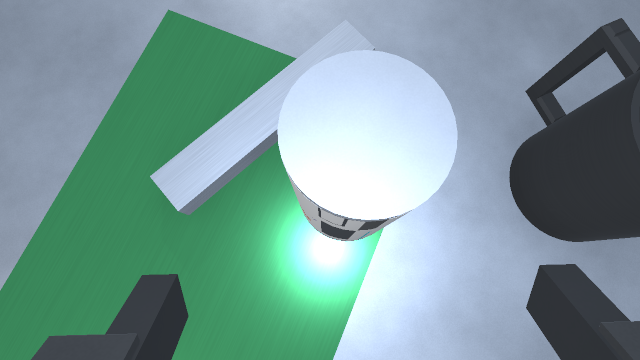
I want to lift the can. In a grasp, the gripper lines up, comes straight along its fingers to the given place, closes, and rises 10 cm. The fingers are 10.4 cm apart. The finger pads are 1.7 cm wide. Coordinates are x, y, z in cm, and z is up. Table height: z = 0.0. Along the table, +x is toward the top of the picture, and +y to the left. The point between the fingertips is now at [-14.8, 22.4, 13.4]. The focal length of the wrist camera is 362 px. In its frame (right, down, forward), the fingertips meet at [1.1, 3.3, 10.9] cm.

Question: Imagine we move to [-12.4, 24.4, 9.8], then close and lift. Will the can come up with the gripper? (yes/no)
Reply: no

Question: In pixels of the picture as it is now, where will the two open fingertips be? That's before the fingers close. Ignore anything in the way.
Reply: [173, 225] and [426, 219]

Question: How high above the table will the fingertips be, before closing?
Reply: 9.8 cm

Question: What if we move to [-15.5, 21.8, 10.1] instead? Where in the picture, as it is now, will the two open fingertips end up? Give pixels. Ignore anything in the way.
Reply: [230, 306] and [501, 299]
